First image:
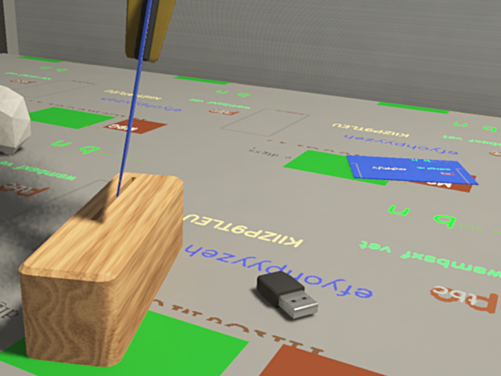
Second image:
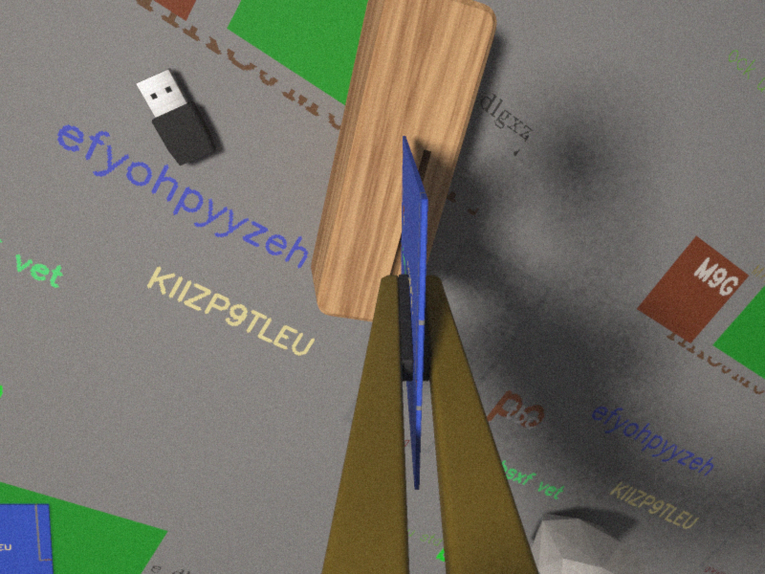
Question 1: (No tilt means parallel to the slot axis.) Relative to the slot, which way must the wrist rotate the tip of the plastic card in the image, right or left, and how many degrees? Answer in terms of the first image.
Right, 10 degrees
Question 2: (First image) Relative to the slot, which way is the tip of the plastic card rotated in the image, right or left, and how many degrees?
Left, 10 degrees
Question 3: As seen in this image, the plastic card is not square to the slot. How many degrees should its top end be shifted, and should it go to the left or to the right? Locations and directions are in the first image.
10 degrees, to the left
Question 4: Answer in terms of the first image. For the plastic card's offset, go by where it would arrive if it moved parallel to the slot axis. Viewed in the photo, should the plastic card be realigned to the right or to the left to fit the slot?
Left
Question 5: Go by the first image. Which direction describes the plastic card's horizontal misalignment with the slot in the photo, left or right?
Right
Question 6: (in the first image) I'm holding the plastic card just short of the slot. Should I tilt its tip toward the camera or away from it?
Toward the camera.
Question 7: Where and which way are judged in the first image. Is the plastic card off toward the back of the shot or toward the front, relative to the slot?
Toward the front
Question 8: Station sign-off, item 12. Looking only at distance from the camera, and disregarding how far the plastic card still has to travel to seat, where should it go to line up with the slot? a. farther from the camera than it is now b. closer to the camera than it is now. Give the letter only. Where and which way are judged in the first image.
a
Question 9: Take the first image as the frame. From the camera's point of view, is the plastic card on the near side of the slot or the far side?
The near side.
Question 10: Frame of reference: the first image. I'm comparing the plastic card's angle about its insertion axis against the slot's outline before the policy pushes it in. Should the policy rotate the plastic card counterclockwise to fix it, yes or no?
No.
